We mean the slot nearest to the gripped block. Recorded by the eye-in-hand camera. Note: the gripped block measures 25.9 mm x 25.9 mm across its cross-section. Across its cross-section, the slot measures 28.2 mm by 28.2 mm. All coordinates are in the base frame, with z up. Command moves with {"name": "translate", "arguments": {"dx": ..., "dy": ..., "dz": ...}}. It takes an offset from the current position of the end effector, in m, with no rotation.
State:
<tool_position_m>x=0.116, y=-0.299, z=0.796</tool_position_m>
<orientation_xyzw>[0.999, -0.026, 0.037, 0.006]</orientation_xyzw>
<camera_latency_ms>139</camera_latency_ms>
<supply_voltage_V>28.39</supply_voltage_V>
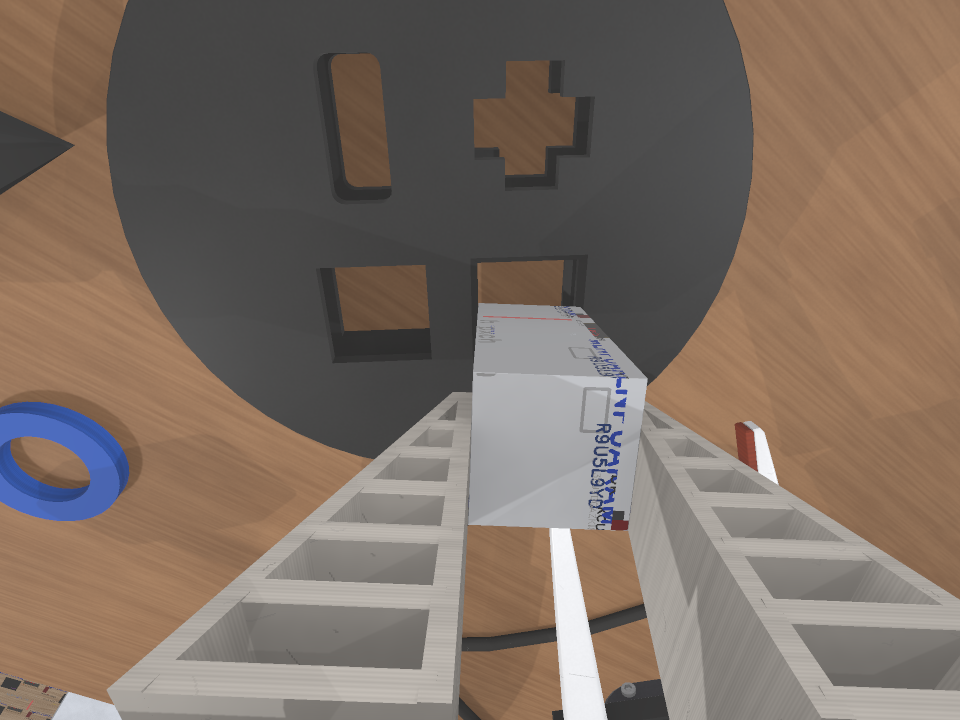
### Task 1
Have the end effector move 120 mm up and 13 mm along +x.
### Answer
{"name": "translate", "arguments": {"dx": 0.013, "dy": 0.000, "dz": 0.120}}

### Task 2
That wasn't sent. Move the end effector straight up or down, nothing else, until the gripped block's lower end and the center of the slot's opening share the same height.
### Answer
{"name": "translate", "arguments": {"dx": 0.000, "dy": 0.000, "dz": -0.017}}
